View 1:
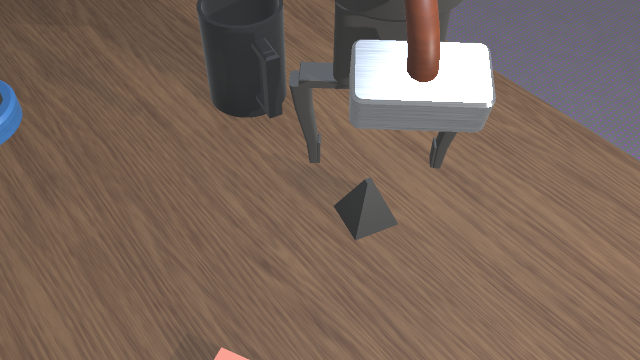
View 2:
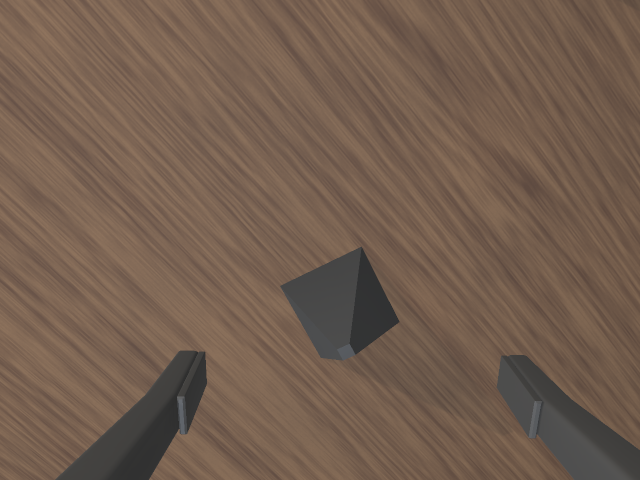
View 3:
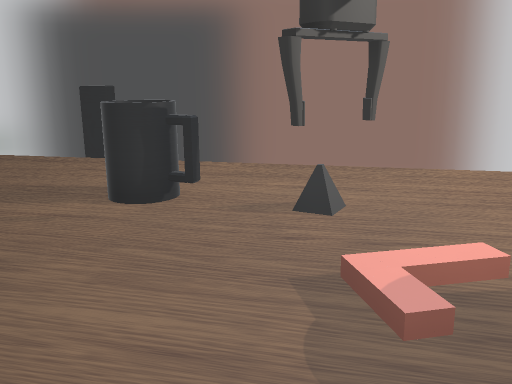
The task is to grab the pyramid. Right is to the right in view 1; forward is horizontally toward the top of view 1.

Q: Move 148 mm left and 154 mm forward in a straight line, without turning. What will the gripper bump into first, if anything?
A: The mug
